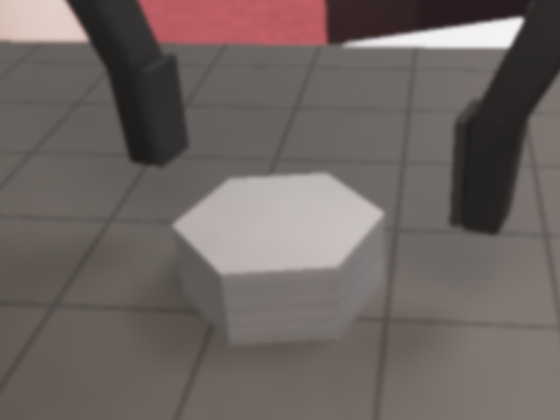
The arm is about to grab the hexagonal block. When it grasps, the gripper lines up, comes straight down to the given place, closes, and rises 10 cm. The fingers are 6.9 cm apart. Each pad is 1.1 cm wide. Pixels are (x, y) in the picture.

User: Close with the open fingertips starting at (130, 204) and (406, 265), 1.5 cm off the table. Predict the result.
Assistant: It's held firmly, and lifts cleanly.
